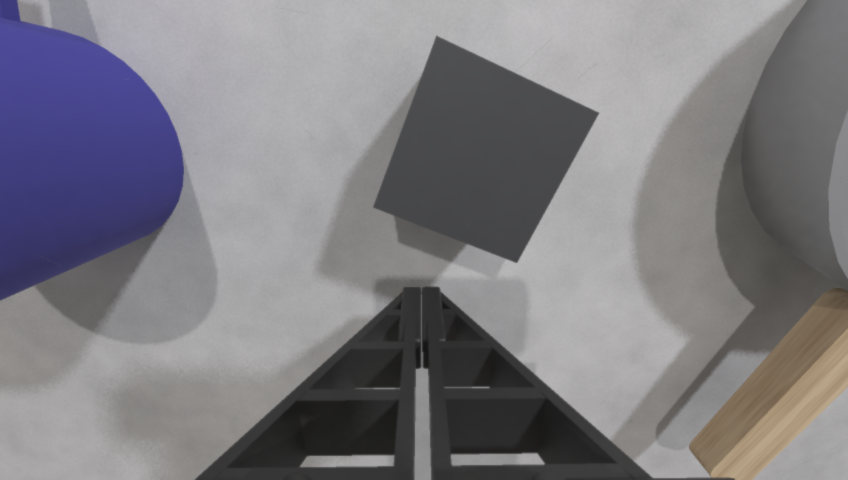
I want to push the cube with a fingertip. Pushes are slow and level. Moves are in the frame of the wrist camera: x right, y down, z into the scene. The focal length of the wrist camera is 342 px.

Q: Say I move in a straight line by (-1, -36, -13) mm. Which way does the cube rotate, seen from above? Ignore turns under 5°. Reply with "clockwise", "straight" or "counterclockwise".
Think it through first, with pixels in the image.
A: The push goes from (421, 298) to (417, 197).
In the image, it goes mostly up.
The center of mass is at (469, 153). Projected to the push's height, it's at (475, 157).
The push's line passes left of the center of mass.
Pushing up, left of the center of mass, turns it clockwise.
Answer: clockwise

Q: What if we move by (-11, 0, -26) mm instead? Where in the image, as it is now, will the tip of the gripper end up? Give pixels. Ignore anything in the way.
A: (383, 313)
